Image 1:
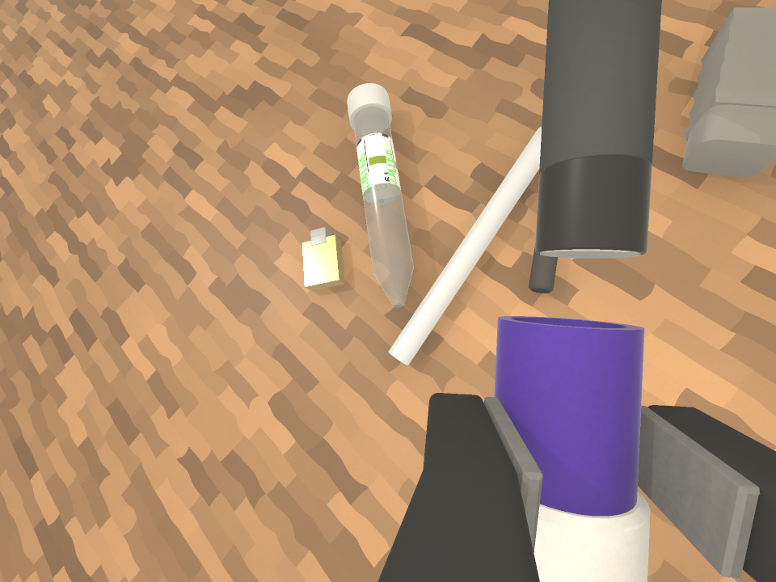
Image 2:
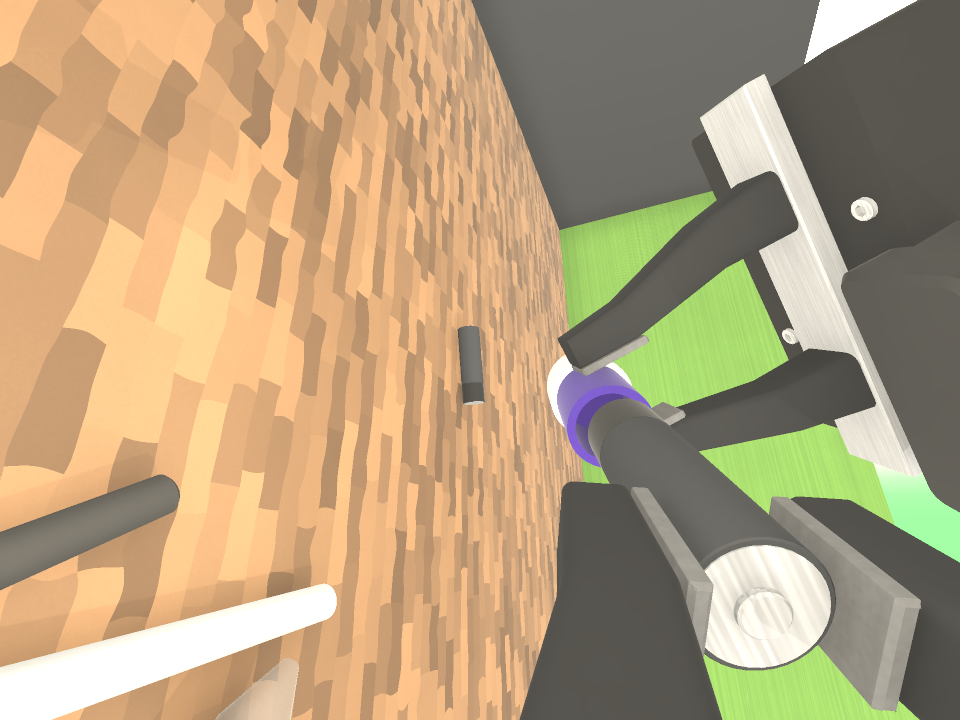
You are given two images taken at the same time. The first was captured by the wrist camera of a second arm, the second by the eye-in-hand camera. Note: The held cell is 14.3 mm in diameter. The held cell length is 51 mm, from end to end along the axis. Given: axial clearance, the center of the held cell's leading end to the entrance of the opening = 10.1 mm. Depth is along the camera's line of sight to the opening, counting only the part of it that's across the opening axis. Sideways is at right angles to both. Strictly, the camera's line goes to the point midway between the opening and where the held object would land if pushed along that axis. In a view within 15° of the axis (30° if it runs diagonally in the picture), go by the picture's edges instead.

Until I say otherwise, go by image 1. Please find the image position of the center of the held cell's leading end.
[587, 254]
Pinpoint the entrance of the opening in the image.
[565, 321]
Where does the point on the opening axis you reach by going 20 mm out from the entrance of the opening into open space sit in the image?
[571, 189]
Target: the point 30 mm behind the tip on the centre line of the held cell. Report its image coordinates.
[598, 49]
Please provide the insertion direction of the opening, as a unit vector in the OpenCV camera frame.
[-0.05, 1.00, 0.00]
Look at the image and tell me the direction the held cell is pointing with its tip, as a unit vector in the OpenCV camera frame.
[-0.05, 1.00, 0.01]
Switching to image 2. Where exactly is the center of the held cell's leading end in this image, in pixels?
[623, 432]
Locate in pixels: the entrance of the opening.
[611, 427]
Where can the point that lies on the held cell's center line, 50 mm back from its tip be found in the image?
[759, 608]
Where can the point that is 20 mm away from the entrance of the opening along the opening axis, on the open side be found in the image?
[634, 464]
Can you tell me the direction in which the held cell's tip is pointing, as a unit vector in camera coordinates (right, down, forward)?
[0.07, -0.16, 0.98]
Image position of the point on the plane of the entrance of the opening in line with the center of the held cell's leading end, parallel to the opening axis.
[612, 416]
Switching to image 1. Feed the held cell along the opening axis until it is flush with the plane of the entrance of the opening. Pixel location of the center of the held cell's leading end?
[584, 323]
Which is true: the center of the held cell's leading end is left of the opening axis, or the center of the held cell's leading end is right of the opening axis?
right
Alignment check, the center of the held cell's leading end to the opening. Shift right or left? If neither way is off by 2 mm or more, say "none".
left
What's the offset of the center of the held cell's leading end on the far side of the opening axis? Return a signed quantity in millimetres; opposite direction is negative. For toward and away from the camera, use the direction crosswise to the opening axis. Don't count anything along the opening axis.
-0.3
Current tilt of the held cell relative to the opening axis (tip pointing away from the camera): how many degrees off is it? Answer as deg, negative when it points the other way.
1
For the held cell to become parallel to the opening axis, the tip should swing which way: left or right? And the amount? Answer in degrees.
right, 1°
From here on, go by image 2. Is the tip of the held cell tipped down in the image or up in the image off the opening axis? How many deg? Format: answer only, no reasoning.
down, 1°
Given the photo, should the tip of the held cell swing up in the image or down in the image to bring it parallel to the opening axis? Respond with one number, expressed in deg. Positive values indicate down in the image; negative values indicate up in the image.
-1
